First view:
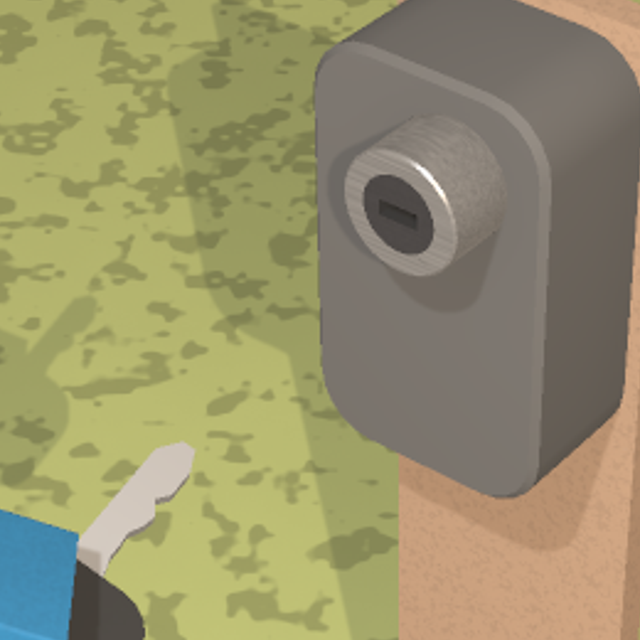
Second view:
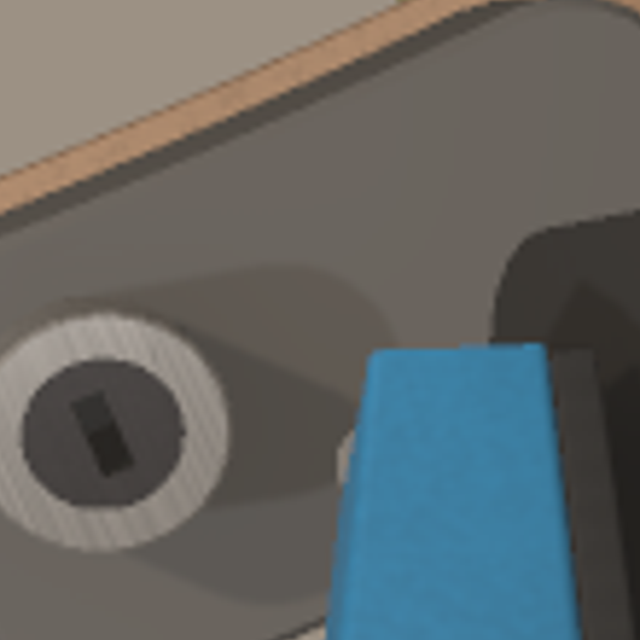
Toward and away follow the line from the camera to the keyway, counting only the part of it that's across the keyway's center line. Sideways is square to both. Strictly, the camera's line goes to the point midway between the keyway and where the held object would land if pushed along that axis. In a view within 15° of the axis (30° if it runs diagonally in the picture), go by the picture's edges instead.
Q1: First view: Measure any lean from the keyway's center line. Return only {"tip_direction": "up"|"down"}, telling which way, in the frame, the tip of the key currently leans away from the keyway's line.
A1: {"tip_direction": "up"}

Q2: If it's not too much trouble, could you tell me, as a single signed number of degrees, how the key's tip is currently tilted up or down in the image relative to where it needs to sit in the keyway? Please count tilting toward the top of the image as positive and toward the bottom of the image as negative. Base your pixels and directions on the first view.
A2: +12°

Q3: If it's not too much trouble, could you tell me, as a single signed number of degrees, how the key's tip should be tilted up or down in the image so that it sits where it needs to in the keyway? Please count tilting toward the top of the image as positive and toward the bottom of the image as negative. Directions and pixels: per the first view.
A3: -12°

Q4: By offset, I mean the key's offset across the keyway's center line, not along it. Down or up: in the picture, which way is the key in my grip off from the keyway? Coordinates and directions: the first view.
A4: down

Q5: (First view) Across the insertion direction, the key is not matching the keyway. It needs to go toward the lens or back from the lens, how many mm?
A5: Toward the lens, 9 mm.

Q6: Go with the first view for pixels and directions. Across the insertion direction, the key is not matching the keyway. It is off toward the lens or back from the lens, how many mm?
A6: Back from the lens, 9 mm.

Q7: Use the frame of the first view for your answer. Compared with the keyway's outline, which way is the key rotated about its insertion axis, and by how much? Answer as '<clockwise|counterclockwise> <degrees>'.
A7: clockwise 24

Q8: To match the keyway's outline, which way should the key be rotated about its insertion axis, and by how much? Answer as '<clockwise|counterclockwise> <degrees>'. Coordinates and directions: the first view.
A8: counterclockwise 24

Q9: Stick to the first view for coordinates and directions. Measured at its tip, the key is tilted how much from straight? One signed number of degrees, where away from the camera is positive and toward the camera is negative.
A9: -11°

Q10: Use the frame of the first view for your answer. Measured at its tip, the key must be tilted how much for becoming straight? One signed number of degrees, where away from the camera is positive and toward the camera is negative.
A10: +11°

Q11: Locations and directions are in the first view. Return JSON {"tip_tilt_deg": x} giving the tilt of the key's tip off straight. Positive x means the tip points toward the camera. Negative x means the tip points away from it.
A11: {"tip_tilt_deg": 11}
